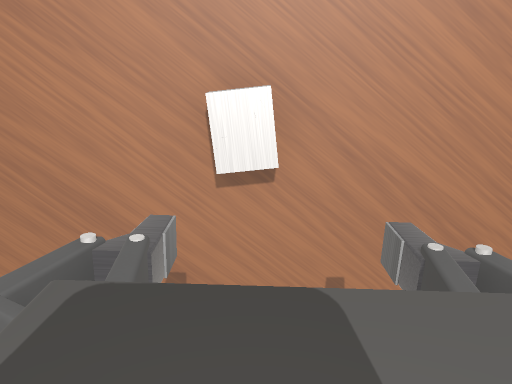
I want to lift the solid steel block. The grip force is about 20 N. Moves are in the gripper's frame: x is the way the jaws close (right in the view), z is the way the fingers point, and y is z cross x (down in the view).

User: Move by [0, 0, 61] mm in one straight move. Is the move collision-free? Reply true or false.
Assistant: true

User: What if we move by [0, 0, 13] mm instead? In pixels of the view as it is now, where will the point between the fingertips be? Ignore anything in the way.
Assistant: [278, 227]

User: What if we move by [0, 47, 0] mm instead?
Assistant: [274, 341]
